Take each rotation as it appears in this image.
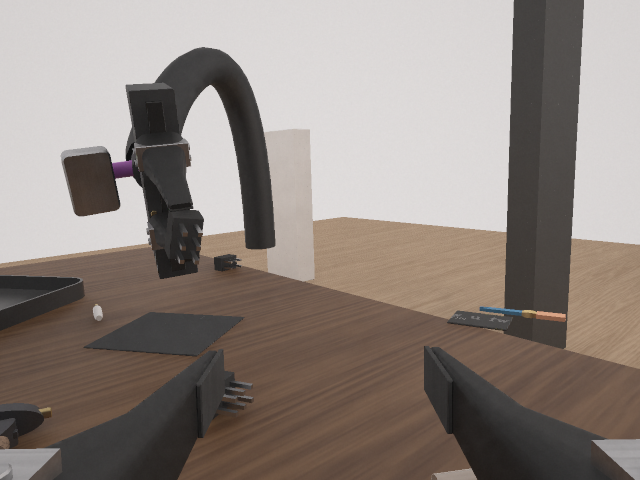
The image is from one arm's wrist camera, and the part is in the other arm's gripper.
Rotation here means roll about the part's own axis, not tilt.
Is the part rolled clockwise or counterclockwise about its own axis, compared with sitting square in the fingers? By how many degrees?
13.2° clockwise
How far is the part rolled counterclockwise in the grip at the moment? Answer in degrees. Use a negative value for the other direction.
-13.2
